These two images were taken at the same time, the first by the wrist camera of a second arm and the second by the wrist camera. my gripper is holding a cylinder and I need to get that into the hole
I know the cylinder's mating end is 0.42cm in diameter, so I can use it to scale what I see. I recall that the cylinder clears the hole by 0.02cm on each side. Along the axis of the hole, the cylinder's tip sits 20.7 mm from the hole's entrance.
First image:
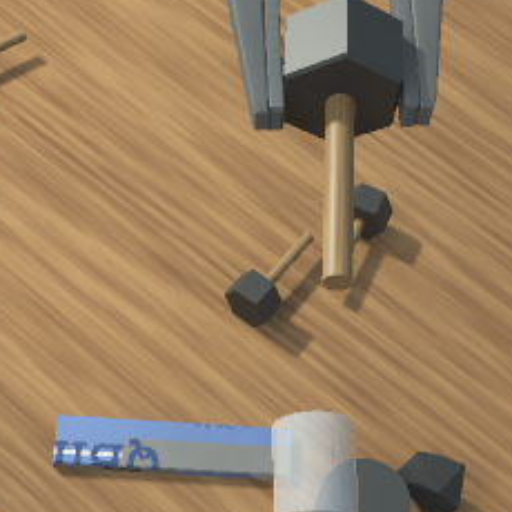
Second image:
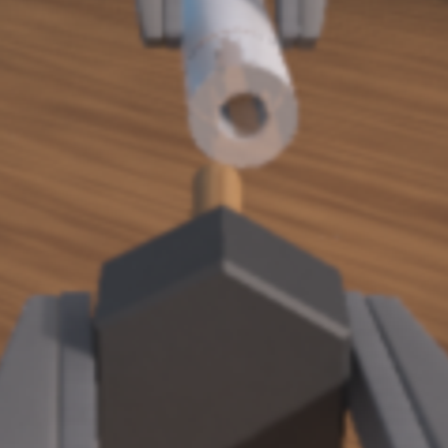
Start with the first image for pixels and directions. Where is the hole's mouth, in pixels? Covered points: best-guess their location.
(313, 426)
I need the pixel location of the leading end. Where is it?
(337, 282)
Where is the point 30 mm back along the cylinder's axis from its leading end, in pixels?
(340, 97)
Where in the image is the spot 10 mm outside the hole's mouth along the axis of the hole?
(312, 355)
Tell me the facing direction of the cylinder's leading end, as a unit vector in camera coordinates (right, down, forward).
[-0.04, 0.95, -0.30]
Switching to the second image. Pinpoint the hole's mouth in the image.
(243, 116)
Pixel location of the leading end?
(215, 184)
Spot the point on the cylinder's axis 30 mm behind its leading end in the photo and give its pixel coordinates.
(218, 332)
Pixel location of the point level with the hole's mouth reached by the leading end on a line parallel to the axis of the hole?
(205, 115)
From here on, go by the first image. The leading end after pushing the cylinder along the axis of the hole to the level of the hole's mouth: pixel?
(342, 426)
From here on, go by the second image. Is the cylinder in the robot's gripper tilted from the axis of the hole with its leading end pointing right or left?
Right
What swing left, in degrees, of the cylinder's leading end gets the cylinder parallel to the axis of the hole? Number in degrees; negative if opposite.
+3
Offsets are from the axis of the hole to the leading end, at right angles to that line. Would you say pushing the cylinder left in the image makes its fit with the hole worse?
Yes
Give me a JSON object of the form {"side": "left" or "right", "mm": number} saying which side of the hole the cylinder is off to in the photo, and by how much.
{"side": "left", "mm": 4}
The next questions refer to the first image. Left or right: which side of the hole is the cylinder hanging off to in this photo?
right
